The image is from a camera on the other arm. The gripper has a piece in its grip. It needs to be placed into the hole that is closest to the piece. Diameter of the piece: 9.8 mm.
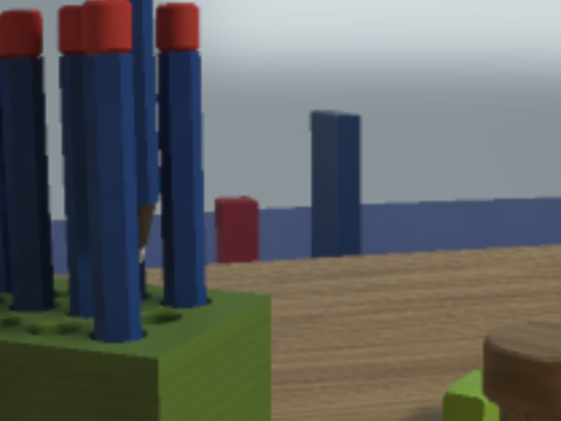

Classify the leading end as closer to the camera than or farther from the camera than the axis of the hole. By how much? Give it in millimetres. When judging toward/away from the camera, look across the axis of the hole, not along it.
Can't tell exactly from this view: probably between 5.0 mm closer and 6.0 mm farther. I'd look again from closer, or from another side.
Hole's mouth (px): (153, 317)
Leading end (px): (140, 262)
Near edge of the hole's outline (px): (153, 323)
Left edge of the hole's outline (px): (128, 318)
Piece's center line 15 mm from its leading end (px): (137, 194)
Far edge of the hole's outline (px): (153, 311)
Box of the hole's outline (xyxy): [128, 311, 178, 323]
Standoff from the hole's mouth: 11.8 mm
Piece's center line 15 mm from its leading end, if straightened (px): (137, 194)
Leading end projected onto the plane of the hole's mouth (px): (142, 314)
